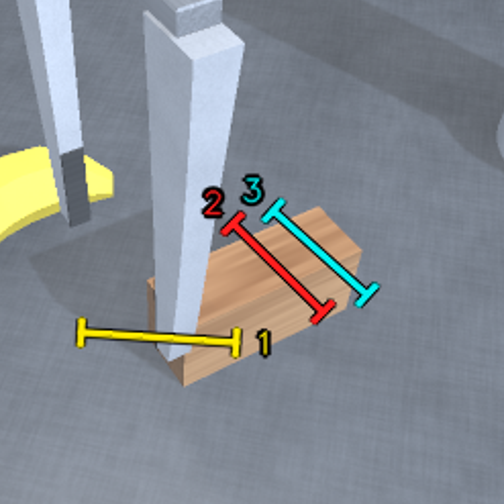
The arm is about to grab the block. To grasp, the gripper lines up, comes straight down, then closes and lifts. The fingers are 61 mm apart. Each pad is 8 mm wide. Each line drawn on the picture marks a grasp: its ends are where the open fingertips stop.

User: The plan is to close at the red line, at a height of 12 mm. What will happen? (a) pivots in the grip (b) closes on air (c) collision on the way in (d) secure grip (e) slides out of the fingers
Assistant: d
